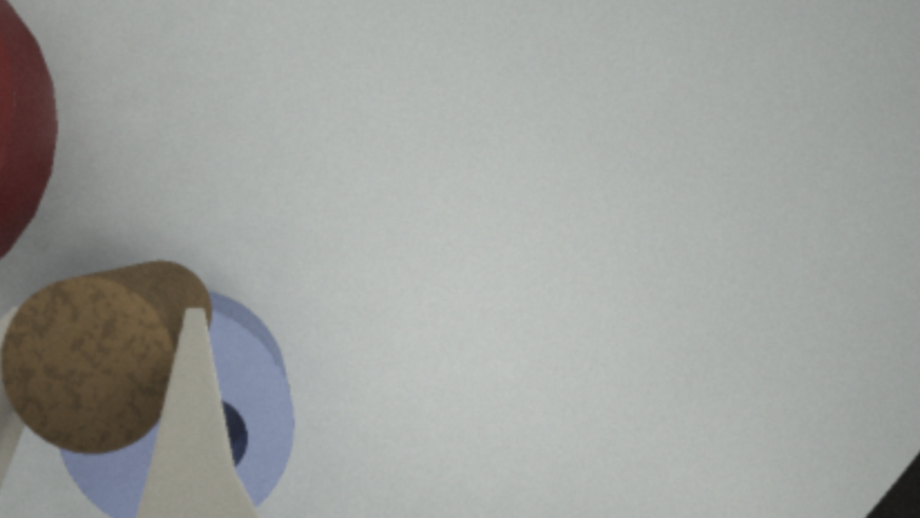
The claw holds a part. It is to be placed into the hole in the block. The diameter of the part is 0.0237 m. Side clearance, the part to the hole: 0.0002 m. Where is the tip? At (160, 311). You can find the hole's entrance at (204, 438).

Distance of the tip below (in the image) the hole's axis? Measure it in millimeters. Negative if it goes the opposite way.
-38.6
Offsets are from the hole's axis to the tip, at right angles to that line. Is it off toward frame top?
Yes
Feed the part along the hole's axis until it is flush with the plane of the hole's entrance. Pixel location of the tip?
(176, 300)
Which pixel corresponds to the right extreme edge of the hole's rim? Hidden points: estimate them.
(247, 438)
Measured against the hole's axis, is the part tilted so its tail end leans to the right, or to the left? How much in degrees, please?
0 degrees
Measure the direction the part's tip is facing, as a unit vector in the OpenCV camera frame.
[0.00, 0.00, 1.00]
